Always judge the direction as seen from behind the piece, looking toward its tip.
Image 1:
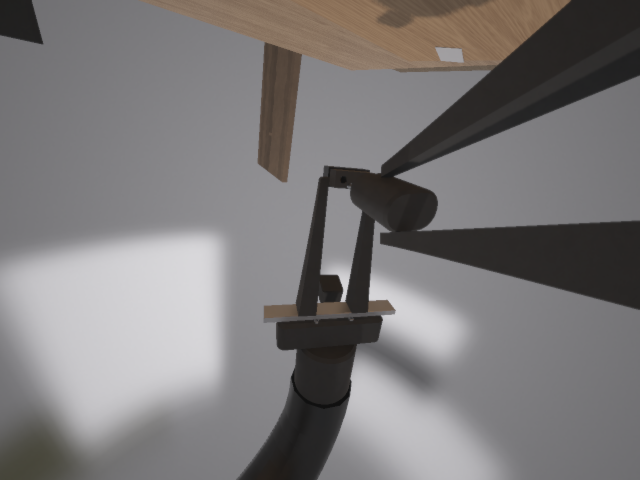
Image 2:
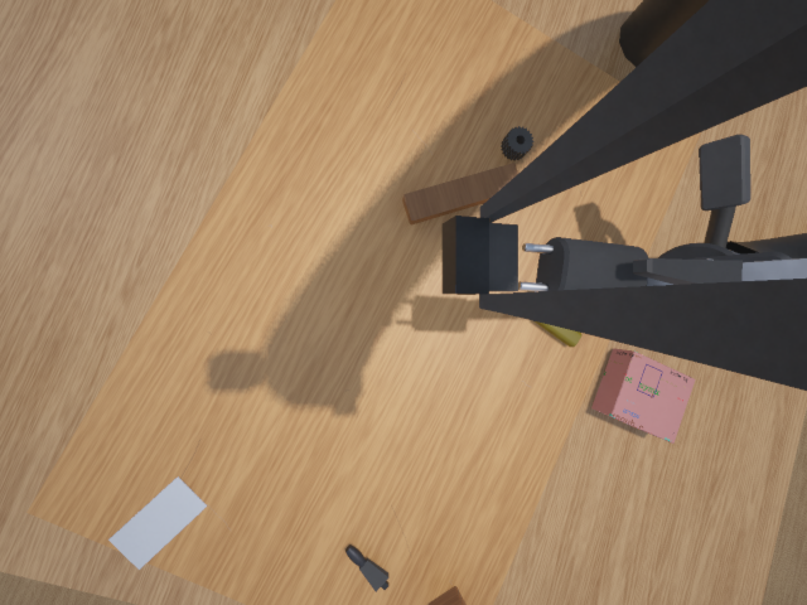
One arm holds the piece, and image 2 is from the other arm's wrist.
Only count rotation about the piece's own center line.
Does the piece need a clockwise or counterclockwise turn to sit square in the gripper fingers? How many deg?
clockwise, 8°

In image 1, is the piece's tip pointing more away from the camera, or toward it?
away
